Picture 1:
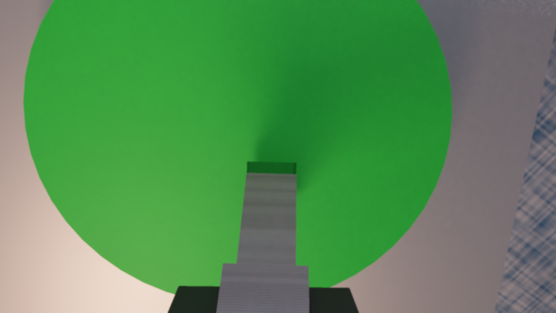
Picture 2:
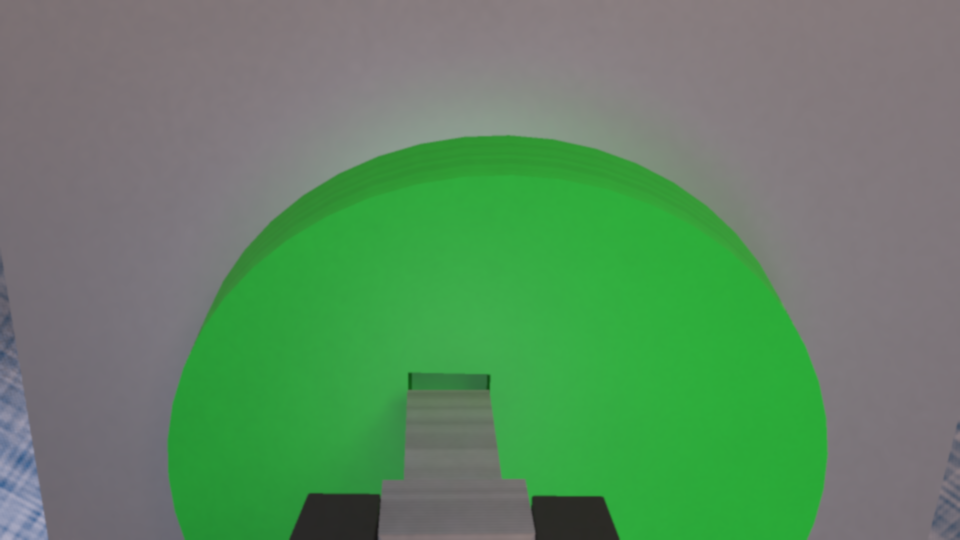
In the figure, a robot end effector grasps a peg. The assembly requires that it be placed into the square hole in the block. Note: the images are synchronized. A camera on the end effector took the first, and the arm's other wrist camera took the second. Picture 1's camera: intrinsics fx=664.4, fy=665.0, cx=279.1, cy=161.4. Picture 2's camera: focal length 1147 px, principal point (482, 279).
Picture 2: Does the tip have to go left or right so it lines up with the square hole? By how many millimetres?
0.0 mm
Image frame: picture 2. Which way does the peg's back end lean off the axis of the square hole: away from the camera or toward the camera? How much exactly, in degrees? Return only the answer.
Toward, 9.2°
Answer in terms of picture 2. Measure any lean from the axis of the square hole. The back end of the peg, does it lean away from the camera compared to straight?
No
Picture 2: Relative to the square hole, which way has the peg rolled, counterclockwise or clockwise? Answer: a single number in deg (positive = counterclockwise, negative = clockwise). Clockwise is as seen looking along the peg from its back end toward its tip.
0.6
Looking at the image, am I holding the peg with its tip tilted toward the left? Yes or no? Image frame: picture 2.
Yes
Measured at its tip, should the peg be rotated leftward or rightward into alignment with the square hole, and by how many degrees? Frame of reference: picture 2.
Rightward, 1.7°
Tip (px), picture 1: (271, 193)
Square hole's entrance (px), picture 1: (271, 184)
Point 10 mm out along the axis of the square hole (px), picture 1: (271, 205)
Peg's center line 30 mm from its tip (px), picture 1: (265, 293)
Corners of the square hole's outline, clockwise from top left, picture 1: (246, 161), (296, 162), (294, 205), (246, 204)
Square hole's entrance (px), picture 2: (448, 408)
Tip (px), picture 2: (448, 427)
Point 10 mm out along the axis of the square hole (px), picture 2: (447, 450)
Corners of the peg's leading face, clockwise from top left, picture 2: (407, 390), (489, 389), (487, 464), (407, 465)
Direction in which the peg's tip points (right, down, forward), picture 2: [-0.05, -0.29, 0.96]
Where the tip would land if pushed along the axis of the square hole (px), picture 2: (448, 409)
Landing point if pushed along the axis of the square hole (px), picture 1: (271, 183)
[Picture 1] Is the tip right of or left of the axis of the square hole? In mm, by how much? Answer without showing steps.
0.0 mm
